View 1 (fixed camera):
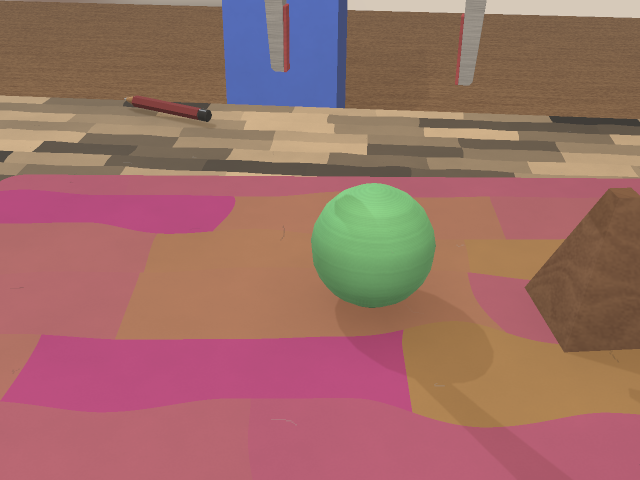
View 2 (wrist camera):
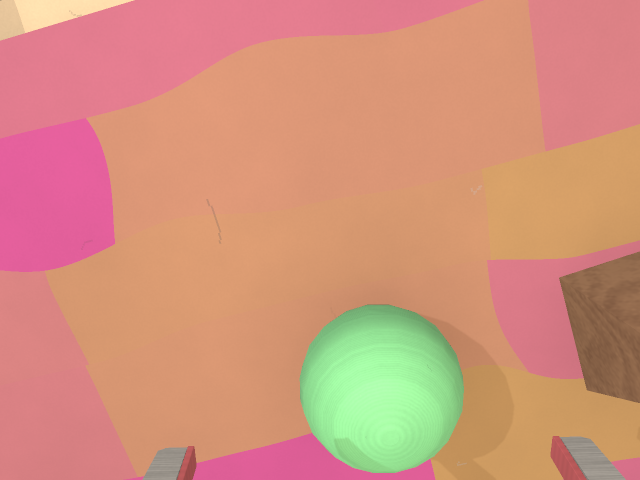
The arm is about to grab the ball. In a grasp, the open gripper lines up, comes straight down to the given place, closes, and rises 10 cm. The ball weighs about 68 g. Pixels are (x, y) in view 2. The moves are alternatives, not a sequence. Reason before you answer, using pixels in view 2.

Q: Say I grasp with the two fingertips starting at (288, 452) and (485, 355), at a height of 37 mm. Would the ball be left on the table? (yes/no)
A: Way in: clear.
The fingers overlap it by 23 mm from their tips.
Width at the pads: 57 mm
Once gripped, the pads press on it about 10° from head-on.
Weight: about 68 g
Center of mass: (380, 385), 3 mm horizontally from the middle of where it's gripped
The pads can hold that.
Answer: no

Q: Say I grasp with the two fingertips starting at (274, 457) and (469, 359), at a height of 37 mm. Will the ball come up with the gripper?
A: Way in: clear.
The fingers overlap it by 23 mm from their tips.
Width at the pads: 57 mm
Once gripped, the pads press on it about 10° from head-on.
Weight: about 68 g
Center of mass: (380, 385), 2 mm horizontally from the middle of where it's gripped
The pads can hold that.
Answer: Yes.

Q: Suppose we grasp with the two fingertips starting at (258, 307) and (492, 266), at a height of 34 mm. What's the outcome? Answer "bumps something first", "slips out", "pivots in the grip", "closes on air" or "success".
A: Way in: clear.
Between the pads: nothing. They close 9 mm to the side of it.
Answer: closes on air

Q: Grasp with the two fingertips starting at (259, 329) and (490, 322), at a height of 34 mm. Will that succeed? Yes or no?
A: Way in: clear.
The fingers overlap it by 13 mm from their tips.
They meet a corner or a slope.
That's too steep for friction to hold.
Answer: No

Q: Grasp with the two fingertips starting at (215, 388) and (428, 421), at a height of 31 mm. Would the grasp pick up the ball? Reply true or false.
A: Way in: a finger hits the ball at (440, 448).
Answer: false

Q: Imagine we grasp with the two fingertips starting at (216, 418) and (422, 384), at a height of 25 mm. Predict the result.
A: Way in: a finger hits the ball at (438, 427).
Answer: A finger hits the ball on the way in.

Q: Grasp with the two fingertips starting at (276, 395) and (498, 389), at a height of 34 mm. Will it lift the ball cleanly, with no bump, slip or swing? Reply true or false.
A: Way in: clear.
The fingers overlap it by 26 mm from their tips.
Width at the pads: 58 mm
Once gripped, the pads press on it about 10° from head-on.
Weight: about 68 g
Center of mass: (380, 385), 0 mm horizontally from the middle of where it's gripped
The pads can hold that.
Answer: true

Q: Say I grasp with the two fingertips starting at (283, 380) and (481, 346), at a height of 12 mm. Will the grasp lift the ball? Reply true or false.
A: Way in: clear.
The fingers overlap it by 48 mm from their tips.
Width at the pads: 60 mm
Once gripped, the pads press on it head-on.
Weight: about 68 g
Center of mass: (380, 385), 1 mm horizontally from the middle of where it's gripped
The pads can hold that.
Answer: true
